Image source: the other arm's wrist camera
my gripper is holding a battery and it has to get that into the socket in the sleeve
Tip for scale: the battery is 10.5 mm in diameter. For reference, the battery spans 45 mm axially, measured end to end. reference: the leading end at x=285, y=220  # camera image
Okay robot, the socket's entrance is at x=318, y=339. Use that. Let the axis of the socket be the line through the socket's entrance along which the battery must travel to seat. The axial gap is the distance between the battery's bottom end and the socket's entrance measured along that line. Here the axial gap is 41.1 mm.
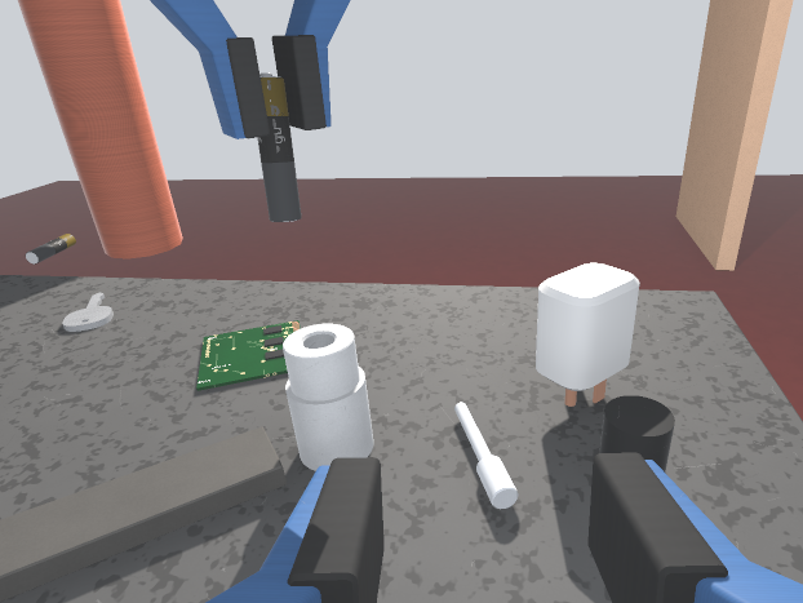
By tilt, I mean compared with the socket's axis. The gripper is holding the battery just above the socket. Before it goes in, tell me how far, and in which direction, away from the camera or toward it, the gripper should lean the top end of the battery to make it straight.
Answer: 7.8 degrees, toward the camera

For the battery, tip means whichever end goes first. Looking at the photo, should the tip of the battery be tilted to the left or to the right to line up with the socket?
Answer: To the right.

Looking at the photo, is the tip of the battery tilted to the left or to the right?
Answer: To the left.

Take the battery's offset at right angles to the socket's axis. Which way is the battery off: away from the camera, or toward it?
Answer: away
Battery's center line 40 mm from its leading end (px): x=268, y=91
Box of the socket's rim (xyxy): [302, 332, 334, 347]
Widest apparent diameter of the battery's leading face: 31 px
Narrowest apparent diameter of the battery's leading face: 4 px
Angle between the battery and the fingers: 9.4 deg
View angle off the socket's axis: 62.1 deg
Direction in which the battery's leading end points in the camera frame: [0.04, 0.94, 0.33]
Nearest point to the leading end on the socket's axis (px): x=299, y=228
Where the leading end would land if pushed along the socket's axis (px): x=305, y=327
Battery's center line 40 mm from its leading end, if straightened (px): x=262, y=92
